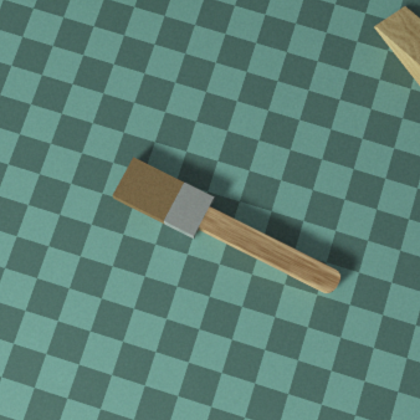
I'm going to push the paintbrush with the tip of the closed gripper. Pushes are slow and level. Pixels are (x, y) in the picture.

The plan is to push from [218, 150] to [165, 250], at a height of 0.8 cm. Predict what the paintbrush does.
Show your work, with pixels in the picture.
In the picture, it goes mostly down.
The center of mass is at [213, 222].
The push's line passes left of the center of mass.
Pushing down, left of the center of mass, turns it counterclockwise.
Answer: It slides, and turns counterclockwise by about 35° (seen from above).
